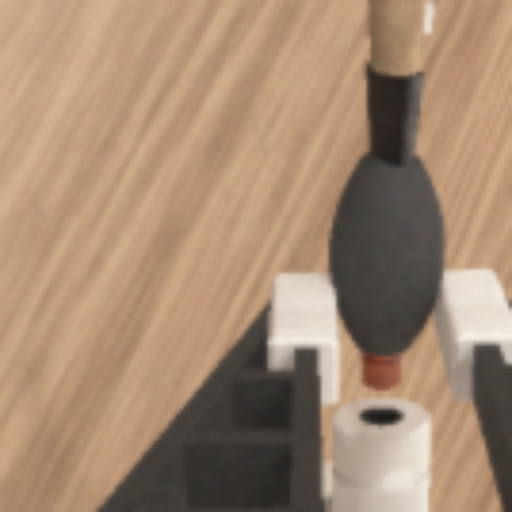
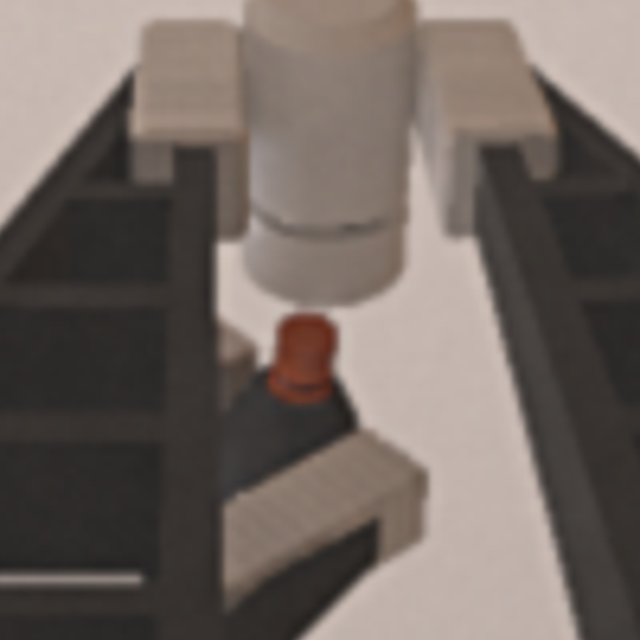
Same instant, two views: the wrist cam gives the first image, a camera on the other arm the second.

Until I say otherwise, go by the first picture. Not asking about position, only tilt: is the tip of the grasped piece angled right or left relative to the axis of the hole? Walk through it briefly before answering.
Tip at (380, 381)
30 mm back along its center line: (391, 157)
If it were straight, that would be at (381, 149)
The difference has a component of 9.9 px right
At about 8.53 px/mm, that's 9.9 / 8.53 = 1.2 mm
Its rear end leans asin(1.2 / 30) = 2° that way, so its tip points left
Answer: Left

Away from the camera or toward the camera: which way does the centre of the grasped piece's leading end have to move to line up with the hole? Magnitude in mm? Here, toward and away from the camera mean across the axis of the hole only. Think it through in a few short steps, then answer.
The first picture: tip at (380, 381), hole at (381, 416)
The second picture: tip at (308, 328), hole at (323, 262)
Let g be the gap along the axis, d the offset away from the first picture's camera, and s the offset to the right in the first picture
s ≈ -0.2 mm
In the first picture it looks 4.5 mm out along the axis: 0.9 g + 0.43 d = 4.5
In the second picture it looks 5.2 mm out along the axis: 0.8 g - 0.43 d - 0.41 s = 5.2
Solving: g = 5.7 mm, d = -1.4 mm
Answer: Away, 1.4 mm

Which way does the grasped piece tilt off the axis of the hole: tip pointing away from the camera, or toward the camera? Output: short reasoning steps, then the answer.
If it were straight, the grasped piece would be seen about 66° from end-on
It's seen about 60° from end-on
Its rear end leans 66 - 60 = 6° toward the camera, so its tip points away from the camera
Answer: Away
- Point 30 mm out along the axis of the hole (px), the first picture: (382, 191)
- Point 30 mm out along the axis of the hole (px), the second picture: (312, 543)
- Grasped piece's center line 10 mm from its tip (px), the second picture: (292, 428)
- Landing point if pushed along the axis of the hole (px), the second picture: (310, 271)
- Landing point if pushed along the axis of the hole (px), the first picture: (380, 421)

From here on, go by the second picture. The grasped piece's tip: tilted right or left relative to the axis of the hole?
Right

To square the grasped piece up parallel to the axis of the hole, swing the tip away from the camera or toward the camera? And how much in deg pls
Toward, 3°

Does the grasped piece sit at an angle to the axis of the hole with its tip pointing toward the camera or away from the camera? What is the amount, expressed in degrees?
Away, 3°

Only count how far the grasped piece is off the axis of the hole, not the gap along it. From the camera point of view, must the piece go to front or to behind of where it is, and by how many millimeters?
To behind, 1.2 mm

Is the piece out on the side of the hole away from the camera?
No
